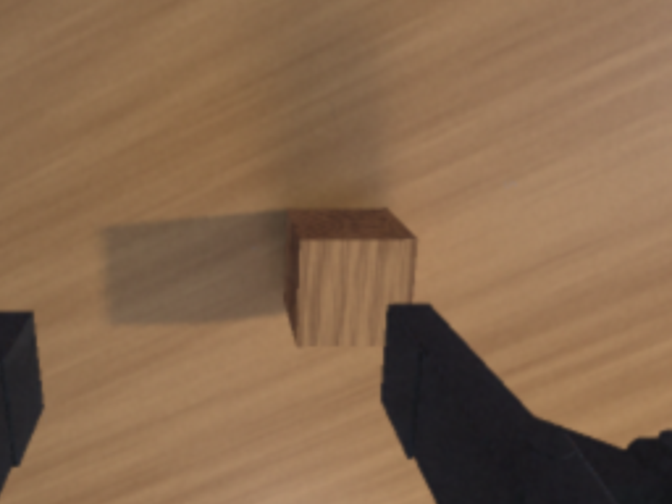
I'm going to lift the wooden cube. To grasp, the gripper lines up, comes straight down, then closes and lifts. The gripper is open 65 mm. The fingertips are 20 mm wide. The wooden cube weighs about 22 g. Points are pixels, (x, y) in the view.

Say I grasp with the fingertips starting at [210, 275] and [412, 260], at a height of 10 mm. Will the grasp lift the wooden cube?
Yes
